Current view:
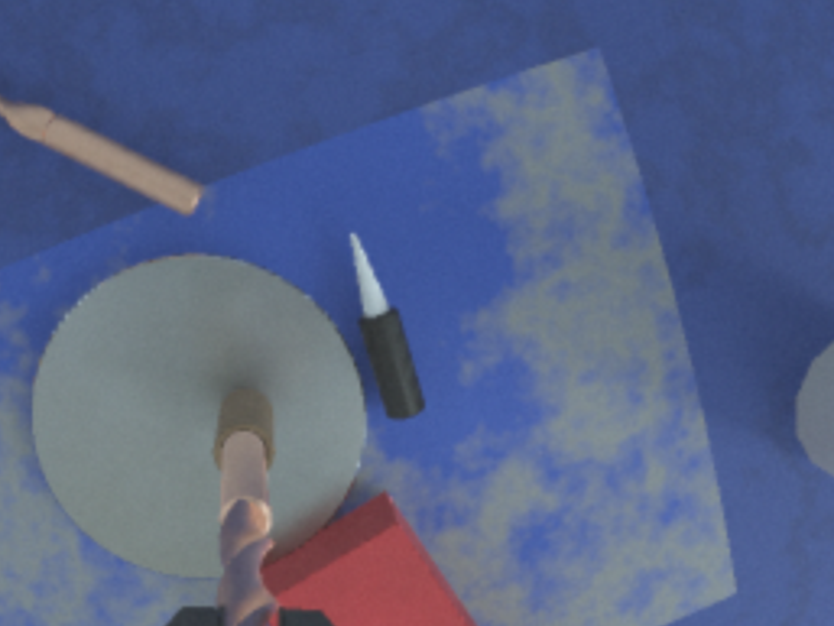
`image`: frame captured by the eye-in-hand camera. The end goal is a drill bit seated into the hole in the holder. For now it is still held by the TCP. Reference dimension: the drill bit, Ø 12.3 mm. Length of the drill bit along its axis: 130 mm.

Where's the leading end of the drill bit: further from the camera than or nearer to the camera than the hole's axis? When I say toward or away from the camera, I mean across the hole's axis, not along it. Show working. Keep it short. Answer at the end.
Leading end at [243, 449], hole at [244, 453]
Gap along the axis ≈ 14.4 mm
Pushed straight in, it lands at [244, 435]
Its miss has a component of 17.9 px nearer to the camera
Scale that way ≈ 3.05 px/mm
Offset = 17.9 / 3.05 = 5.9 mm
So: nearer
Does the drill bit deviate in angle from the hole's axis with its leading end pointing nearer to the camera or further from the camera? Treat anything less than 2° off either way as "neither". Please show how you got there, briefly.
If it were straight, the drill bit would be seen about 18° from end-on
It's seen about 17° from end-on
Its rear end leans 18 - 17 = 1° nearer to the camera, so its leading end points further from the camera
So: neither
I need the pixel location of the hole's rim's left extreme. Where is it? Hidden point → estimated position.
[219, 451]
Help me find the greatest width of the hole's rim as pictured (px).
48 px
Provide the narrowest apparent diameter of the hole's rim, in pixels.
45 px
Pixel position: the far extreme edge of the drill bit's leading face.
[242, 465]
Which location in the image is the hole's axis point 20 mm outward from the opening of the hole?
[242, 474]
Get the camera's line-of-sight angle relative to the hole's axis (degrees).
18°
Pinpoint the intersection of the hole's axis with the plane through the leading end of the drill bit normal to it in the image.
[243, 468]
